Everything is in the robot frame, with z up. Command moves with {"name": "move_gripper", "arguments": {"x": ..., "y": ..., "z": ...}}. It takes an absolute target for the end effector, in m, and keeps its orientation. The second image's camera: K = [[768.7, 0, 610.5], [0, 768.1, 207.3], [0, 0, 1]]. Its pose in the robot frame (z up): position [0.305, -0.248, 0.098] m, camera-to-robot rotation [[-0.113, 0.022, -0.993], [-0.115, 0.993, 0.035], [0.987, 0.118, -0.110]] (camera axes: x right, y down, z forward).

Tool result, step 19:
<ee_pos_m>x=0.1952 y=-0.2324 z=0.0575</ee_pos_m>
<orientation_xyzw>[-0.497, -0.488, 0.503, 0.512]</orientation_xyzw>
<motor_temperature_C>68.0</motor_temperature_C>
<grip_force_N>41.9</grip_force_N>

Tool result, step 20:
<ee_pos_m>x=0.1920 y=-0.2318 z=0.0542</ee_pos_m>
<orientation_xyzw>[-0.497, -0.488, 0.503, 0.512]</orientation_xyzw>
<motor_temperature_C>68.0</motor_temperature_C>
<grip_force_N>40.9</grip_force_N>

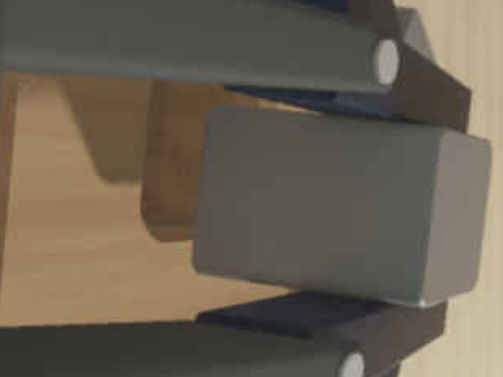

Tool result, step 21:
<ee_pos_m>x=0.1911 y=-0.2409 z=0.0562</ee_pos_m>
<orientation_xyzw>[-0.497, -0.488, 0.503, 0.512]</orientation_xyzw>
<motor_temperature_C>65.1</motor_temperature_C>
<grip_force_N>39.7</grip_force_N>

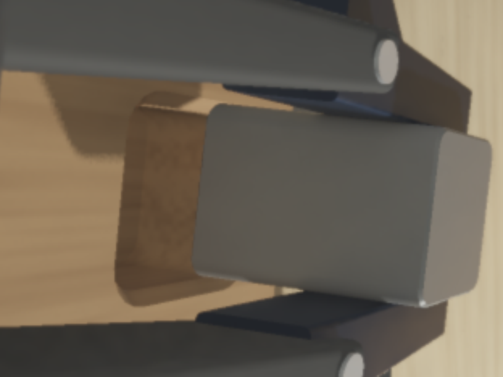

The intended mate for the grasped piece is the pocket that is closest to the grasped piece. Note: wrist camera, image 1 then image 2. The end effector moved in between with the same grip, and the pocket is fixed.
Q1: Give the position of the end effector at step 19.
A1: x=0.1952 y=-0.2324 z=0.0575
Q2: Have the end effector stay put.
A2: {"name": "move_gripper", "arguments": {"x": 0.1911, "y": -0.2409, "z": 0.0562}}
